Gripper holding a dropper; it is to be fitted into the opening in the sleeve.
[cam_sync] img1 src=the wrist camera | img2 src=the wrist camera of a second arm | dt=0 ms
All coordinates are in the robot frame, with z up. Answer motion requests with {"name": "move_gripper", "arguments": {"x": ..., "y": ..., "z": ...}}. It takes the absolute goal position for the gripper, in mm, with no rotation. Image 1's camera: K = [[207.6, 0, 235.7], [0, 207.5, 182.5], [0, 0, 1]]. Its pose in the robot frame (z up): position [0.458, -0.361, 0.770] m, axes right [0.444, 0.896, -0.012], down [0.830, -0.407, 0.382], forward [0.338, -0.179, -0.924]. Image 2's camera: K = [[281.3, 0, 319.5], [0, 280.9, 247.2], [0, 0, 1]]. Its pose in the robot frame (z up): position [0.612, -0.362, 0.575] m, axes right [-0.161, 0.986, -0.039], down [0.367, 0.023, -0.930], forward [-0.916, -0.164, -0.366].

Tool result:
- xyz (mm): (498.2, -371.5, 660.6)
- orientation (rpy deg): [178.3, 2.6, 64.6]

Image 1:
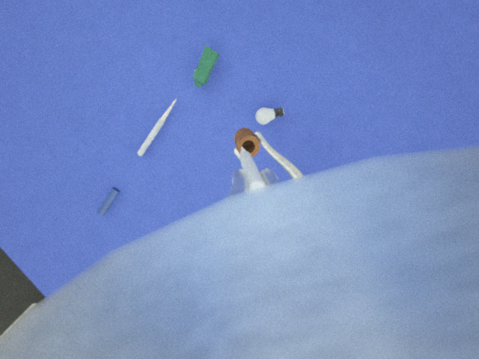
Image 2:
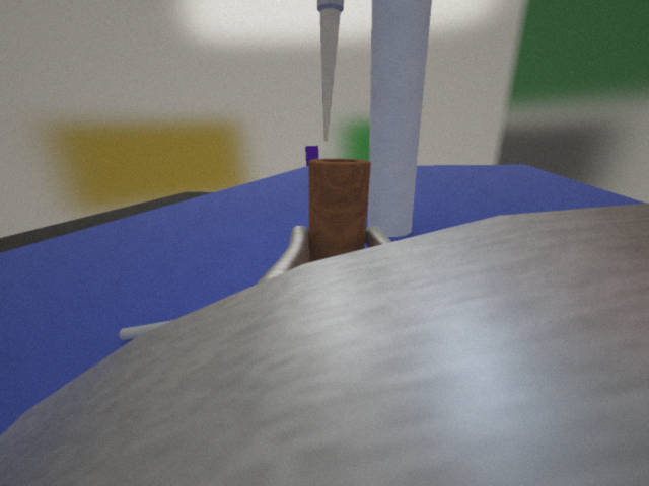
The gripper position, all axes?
(498.2, -371.5, 660.6)
